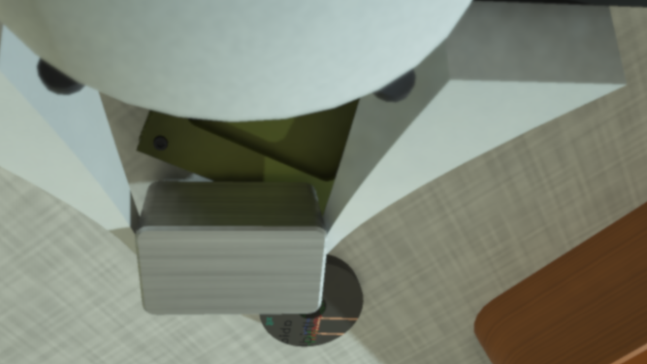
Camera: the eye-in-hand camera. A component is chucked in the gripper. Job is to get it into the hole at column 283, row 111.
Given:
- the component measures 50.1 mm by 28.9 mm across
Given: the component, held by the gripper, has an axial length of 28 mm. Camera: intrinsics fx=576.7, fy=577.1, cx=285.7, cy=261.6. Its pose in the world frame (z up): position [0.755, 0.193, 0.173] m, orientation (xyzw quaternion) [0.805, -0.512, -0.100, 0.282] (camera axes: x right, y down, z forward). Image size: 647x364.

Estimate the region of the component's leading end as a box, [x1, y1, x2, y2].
[149, 182, 313, 259]
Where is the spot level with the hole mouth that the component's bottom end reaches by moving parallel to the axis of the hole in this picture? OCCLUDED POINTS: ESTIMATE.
(231, 213)
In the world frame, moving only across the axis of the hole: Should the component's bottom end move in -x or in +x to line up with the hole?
+x
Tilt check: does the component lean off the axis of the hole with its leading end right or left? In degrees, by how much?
2.7 degrees right
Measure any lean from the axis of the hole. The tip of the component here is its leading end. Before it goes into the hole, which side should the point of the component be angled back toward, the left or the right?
It should be angled back toward the left.
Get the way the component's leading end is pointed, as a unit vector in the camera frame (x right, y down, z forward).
[-0.08, -0.55, 0.83]
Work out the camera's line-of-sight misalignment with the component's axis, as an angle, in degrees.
29.7
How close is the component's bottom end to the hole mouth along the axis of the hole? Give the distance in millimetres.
6.1 mm
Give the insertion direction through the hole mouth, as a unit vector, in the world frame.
[0.00, 0.00, -1.00]
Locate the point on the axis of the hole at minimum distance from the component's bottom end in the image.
(286, 118)
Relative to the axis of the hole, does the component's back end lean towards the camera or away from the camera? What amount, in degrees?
0.9 degrees towards
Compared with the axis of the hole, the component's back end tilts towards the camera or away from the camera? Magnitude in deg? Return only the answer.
0.9 degrees towards
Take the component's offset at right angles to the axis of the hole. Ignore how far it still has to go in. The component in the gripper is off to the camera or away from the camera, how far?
Away from the camera, 29.7 mm.
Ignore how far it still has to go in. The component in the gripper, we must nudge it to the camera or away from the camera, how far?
To the camera, 29.7 mm.
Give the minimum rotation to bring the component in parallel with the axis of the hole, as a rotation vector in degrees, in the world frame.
[3, 1, 0]
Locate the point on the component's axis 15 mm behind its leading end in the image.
(232, 248)
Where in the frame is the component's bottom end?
(232, 222)
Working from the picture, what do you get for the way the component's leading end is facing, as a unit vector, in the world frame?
[0.02, -0.05, -1.00]
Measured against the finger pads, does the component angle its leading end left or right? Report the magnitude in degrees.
0.0 degrees
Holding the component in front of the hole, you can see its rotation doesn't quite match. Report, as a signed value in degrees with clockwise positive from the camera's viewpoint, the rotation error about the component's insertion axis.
-24.6 degrees
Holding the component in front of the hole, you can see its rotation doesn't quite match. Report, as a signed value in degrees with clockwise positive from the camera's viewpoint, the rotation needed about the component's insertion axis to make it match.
+24.6 degrees
